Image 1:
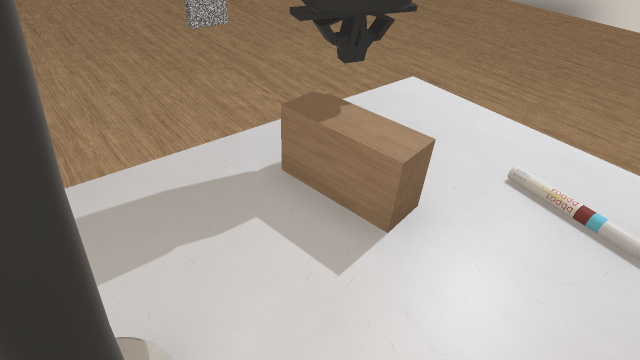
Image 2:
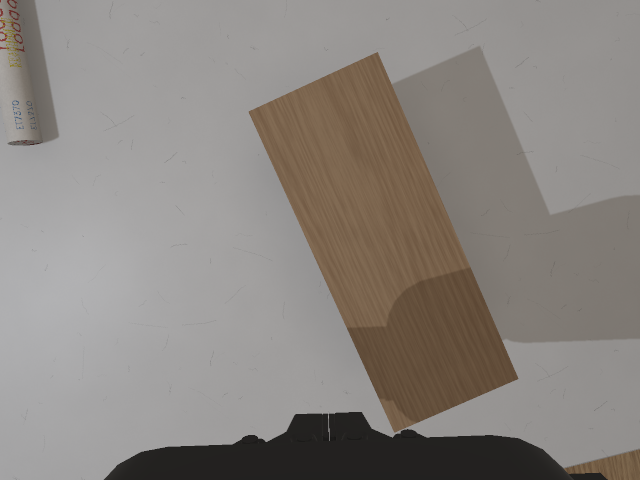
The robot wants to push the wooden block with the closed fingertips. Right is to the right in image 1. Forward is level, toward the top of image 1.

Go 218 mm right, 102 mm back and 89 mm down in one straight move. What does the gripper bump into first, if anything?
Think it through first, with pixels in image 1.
Path of the gripper's tip: (350, 59) to (578, 203)
Height above the table: 112 mm to 23 mm
Nothing is in the way.
Answer: Nothing
